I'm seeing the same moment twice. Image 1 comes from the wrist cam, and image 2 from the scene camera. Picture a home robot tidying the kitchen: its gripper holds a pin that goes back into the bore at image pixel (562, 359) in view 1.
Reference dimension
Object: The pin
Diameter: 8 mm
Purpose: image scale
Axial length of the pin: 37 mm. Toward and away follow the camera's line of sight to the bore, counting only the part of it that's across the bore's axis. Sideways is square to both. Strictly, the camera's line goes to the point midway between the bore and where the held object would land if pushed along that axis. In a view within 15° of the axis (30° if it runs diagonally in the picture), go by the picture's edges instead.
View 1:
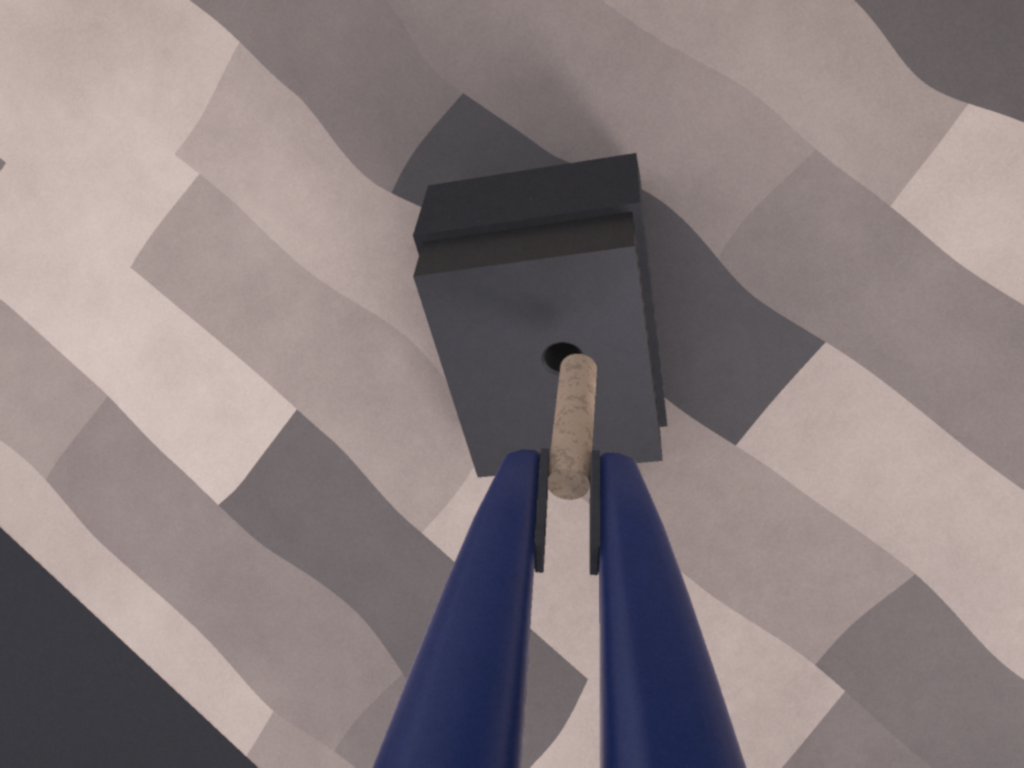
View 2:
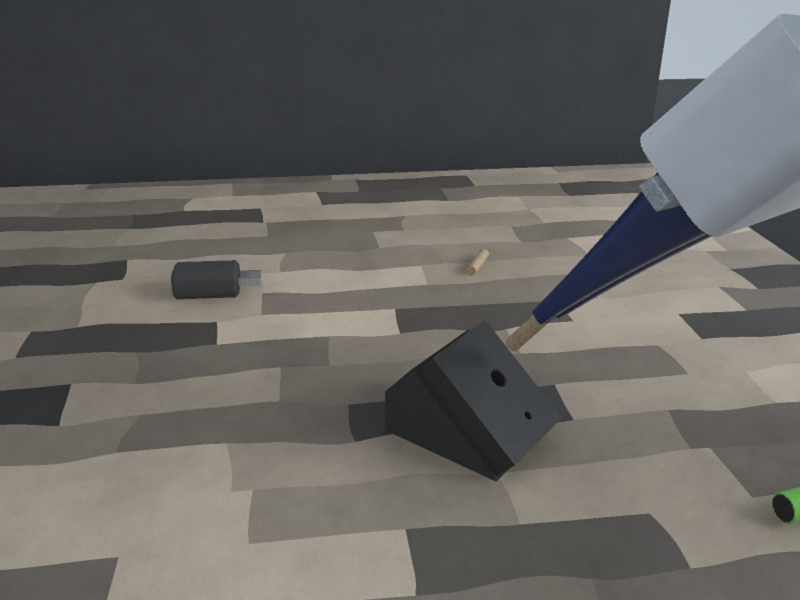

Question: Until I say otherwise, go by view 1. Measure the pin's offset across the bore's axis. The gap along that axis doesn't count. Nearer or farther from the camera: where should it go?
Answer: farther

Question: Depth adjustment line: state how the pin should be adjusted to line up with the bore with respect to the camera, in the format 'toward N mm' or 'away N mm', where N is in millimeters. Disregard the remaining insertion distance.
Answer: away 10 mm

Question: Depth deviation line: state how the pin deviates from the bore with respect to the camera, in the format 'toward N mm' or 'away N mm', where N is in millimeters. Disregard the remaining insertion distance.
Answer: toward 10 mm

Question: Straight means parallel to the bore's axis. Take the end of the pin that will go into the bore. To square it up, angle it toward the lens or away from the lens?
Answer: Toward the lens

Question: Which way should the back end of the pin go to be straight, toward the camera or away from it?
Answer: Away from the camera, by 3°.

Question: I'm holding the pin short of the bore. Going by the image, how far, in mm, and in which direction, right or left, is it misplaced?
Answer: 4 mm, right

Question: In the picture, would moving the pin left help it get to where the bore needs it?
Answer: Yes

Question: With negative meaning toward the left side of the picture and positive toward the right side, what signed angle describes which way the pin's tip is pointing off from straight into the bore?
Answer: +2°
